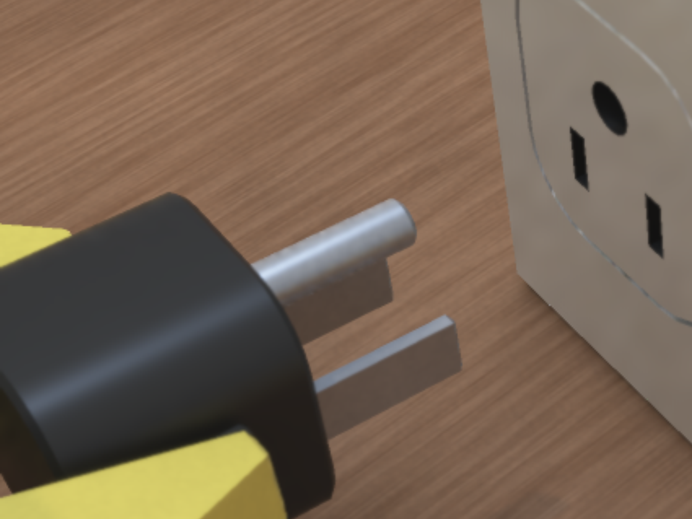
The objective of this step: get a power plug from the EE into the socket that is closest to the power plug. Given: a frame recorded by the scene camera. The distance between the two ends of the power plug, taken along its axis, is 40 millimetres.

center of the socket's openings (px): (613, 154)
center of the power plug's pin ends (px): (414, 266)
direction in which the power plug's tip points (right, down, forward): [0.78, -0.45, 0.43]
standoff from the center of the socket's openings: 22.4 mm
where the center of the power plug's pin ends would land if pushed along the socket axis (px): (605, 165)
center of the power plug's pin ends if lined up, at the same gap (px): (420, 256)
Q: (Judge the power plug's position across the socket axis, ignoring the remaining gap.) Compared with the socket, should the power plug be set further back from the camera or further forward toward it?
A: Further forward
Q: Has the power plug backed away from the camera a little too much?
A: Yes
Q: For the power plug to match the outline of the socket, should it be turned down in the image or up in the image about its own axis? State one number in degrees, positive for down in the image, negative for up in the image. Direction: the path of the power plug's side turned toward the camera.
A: 3
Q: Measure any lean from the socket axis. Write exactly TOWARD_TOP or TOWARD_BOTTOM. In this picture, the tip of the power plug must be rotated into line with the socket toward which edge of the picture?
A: TOWARD_TOP
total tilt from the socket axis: 2°
